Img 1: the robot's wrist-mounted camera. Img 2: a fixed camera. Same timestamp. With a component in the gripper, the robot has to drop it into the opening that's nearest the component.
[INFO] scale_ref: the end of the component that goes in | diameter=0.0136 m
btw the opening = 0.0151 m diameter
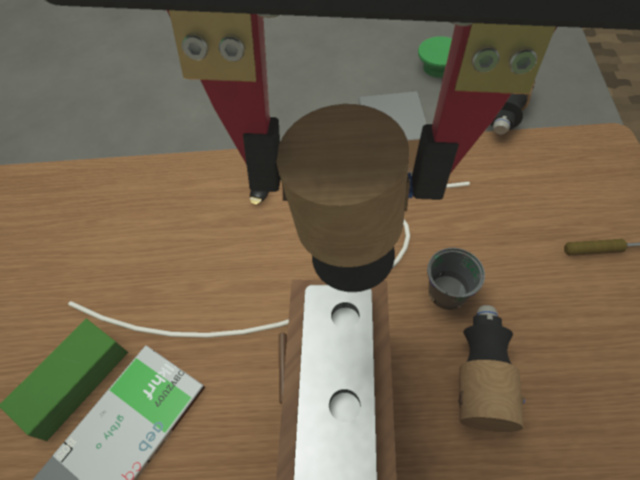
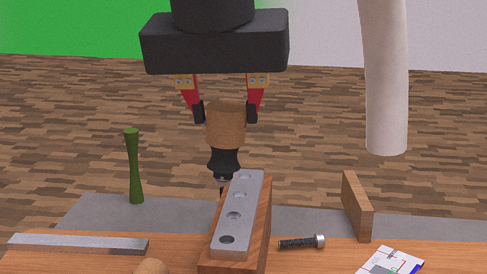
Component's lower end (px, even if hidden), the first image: (355, 275)
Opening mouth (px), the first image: (345, 315)
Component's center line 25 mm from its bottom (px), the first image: (352, 245)
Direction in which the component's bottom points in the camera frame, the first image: [0.11, 0.51, 0.86]
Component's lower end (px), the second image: (222, 183)
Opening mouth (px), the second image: (226, 239)
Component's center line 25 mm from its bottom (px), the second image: (224, 159)
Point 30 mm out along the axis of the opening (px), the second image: (226, 212)
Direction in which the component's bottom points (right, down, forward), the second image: [-0.07, 0.93, 0.36]
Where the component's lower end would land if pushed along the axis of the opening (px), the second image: (223, 235)
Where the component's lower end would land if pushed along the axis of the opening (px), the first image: (354, 327)
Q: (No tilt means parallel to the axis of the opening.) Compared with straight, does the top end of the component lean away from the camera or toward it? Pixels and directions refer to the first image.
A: toward
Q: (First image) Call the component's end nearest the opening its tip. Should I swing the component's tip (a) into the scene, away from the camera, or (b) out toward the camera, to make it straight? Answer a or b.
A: b
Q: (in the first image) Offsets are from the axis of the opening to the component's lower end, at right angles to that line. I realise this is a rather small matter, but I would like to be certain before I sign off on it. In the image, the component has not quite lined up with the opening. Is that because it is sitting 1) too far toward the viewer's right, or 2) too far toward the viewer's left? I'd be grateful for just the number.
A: 1
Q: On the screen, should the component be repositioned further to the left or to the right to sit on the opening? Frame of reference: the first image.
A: It should be repositioned further to the left.
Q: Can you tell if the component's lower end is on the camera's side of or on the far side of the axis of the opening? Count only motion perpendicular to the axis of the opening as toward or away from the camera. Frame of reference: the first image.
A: Camera's side
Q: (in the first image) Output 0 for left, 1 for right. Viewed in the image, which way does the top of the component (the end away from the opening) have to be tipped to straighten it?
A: 1
